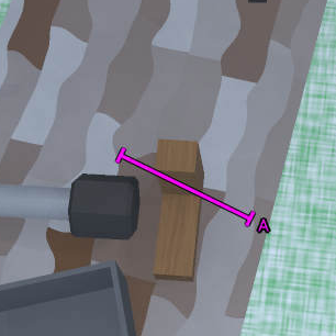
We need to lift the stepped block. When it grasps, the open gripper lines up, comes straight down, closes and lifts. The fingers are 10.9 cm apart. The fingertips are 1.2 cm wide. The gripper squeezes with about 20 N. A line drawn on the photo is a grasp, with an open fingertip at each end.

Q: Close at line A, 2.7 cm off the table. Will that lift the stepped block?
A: Yes.
